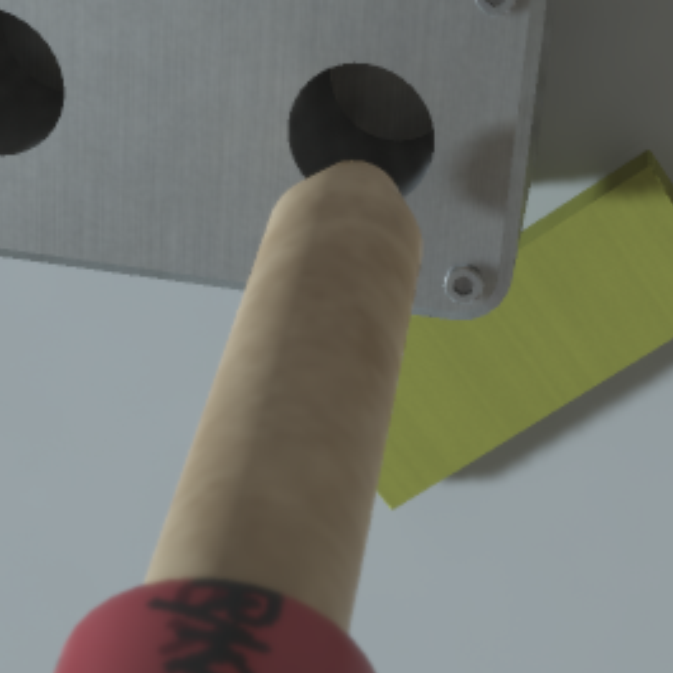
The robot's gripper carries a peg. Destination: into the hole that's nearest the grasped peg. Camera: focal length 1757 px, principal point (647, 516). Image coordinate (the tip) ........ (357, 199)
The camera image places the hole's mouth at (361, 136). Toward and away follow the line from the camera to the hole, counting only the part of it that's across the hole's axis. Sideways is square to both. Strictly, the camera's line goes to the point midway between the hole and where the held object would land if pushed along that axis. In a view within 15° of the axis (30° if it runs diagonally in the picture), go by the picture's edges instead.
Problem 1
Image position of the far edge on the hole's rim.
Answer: (329, 198)

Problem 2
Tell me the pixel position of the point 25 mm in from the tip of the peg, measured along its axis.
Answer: (325, 319)

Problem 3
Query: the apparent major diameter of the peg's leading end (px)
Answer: 87

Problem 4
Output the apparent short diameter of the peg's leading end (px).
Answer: 75

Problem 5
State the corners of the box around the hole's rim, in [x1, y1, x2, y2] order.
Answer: [288, 62, 434, 208]

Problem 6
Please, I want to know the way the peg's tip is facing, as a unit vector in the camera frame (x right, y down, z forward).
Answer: [0.00, -0.61, 0.79]

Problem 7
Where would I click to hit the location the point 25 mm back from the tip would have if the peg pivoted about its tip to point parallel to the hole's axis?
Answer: (320, 272)

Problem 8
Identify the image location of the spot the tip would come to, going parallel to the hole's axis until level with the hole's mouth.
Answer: (368, 178)

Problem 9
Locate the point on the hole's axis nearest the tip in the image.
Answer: (350, 157)

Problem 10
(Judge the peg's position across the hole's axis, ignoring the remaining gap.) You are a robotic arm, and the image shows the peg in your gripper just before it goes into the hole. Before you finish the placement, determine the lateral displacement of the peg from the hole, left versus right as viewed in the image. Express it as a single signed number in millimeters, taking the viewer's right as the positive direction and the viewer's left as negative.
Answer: +3 mm

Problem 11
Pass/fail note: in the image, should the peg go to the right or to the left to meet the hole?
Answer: To the left

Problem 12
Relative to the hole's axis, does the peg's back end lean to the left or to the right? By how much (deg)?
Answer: 6° right

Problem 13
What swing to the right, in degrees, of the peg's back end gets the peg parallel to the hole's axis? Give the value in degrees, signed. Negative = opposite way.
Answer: -6

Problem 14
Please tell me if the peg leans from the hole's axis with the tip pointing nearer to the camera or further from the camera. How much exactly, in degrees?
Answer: 10° nearer

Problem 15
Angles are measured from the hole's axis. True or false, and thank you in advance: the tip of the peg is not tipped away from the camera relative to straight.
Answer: True

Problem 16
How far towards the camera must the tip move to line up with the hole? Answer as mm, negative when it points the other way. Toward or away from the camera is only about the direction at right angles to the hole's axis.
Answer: +4

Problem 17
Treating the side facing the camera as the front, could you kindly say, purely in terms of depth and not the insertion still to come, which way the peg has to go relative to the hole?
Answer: Toward the front

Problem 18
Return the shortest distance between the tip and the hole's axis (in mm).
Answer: 5
